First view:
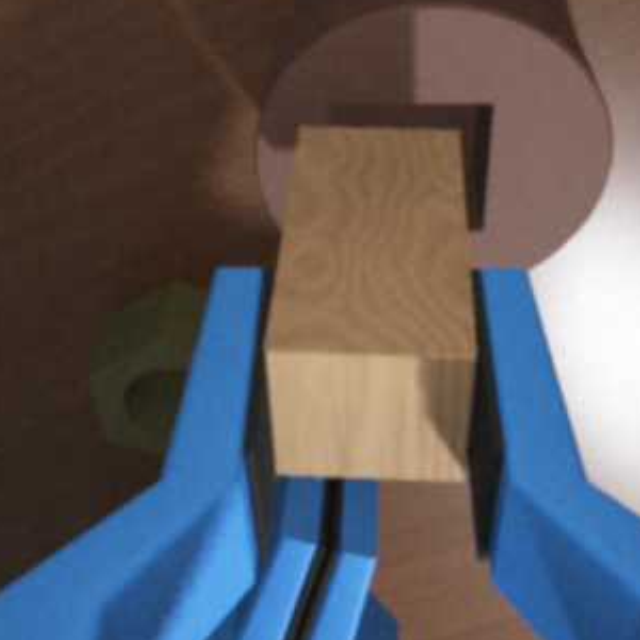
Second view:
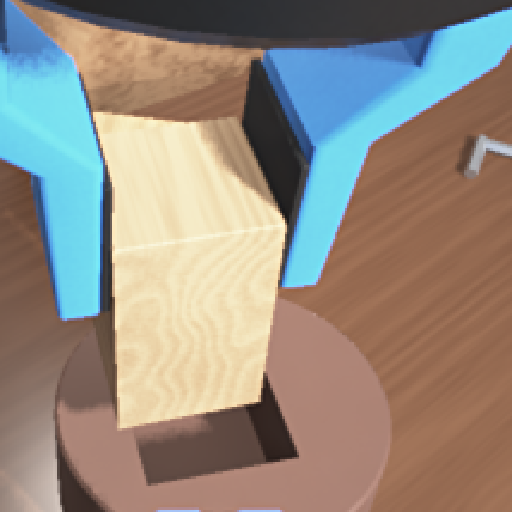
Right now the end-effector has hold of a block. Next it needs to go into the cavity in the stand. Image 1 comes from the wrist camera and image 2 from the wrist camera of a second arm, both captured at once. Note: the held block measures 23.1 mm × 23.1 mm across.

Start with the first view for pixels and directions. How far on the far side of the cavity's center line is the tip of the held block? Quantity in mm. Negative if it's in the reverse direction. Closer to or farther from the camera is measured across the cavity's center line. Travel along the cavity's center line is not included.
-4.3

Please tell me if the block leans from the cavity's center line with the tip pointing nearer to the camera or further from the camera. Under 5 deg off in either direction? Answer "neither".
neither

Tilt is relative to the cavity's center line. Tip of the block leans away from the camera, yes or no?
No

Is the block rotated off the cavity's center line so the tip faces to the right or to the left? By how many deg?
3 deg right

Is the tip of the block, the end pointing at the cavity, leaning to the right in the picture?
Yes
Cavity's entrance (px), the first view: [409, 170]
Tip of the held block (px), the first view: [379, 187]
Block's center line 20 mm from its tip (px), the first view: [375, 285]
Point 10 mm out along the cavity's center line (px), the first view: [412, 209]
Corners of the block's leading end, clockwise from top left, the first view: [300, 125], [459, 129], [451, 245], [306, 240]
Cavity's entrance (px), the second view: [204, 409]
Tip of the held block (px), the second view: [173, 360]
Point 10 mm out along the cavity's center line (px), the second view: [208, 372]
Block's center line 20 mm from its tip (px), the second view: [175, 280]
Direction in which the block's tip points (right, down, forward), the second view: [-0.05, 0.66, 0.75]
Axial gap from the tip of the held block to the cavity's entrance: 9.8 mm
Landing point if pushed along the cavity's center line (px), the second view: [170, 396]
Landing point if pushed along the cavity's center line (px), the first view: [378, 150]
